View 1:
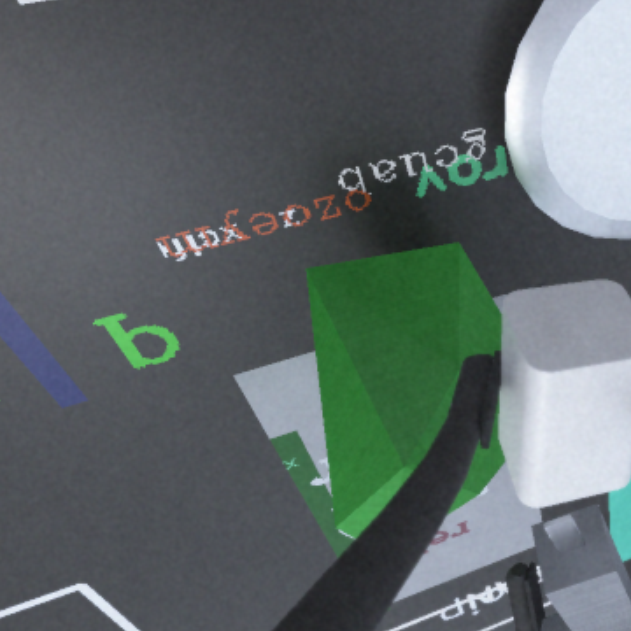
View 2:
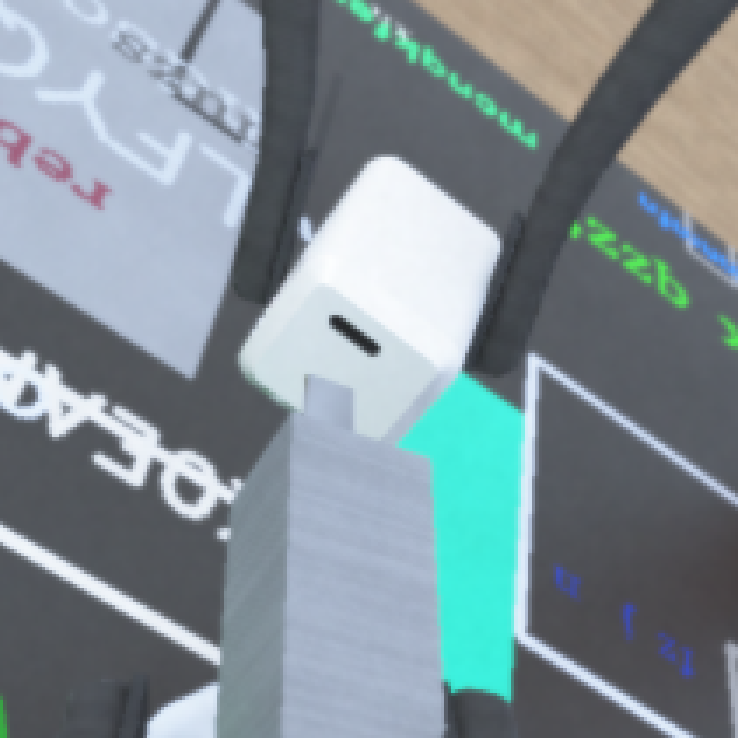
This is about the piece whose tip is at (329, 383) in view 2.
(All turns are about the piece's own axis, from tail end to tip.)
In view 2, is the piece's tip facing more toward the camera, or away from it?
away
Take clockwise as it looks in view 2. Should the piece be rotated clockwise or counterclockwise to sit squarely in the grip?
counterclockwise
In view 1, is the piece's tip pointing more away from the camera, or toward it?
toward
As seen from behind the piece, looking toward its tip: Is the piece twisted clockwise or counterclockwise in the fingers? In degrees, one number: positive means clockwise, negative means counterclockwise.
24
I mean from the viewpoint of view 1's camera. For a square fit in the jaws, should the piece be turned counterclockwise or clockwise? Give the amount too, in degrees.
clockwise, 24 deg
